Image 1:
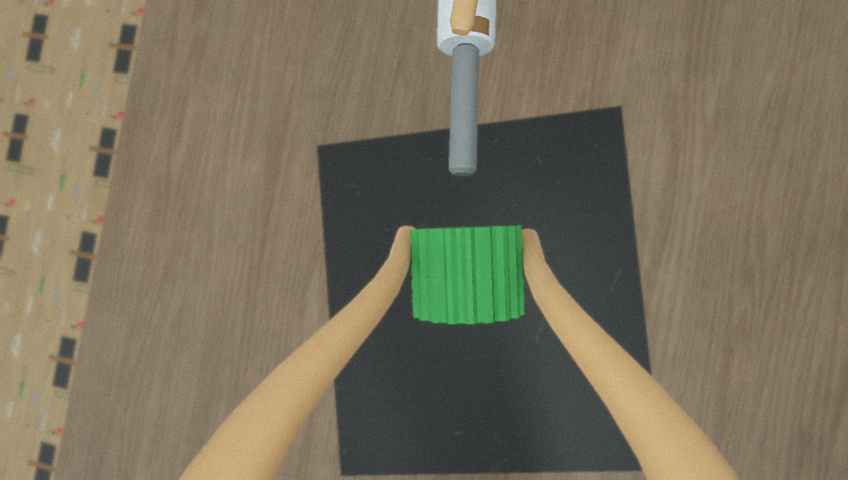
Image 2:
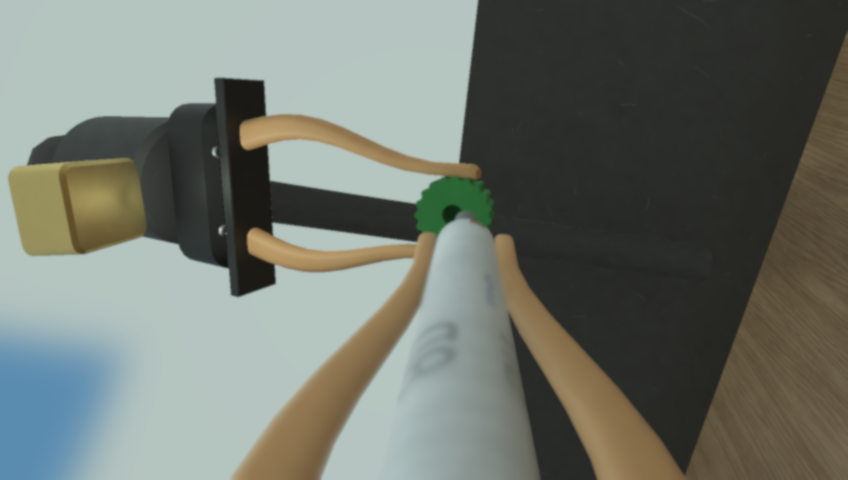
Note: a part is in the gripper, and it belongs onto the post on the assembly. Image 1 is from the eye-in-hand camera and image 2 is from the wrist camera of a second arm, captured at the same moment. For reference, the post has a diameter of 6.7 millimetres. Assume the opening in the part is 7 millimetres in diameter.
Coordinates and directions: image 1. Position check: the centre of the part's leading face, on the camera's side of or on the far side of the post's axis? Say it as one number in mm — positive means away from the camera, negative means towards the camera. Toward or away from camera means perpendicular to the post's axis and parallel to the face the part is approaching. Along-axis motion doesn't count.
-4.6
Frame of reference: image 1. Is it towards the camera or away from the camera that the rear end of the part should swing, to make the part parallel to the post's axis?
Towards
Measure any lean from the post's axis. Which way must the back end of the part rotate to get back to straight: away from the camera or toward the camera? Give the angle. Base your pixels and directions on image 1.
Toward the camera, 6°
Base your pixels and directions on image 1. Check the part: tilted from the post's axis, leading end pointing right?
No
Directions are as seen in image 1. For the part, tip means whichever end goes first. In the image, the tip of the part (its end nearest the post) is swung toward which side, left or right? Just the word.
left
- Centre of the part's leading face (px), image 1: [465, 227]
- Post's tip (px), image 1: [462, 174]
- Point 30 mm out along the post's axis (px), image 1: [459, 297]
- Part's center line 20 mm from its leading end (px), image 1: [468, 313]
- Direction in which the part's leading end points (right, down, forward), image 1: [-0.04, -1.00, -0.02]
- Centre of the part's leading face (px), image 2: [452, 215]
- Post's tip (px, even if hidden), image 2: [466, 220]
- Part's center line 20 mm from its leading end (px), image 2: [459, 208]
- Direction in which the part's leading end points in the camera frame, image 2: [-0.18, 0.16, -0.97]
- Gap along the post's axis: 13.5 mm
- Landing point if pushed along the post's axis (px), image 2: [451, 223]
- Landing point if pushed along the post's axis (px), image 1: [466, 170]
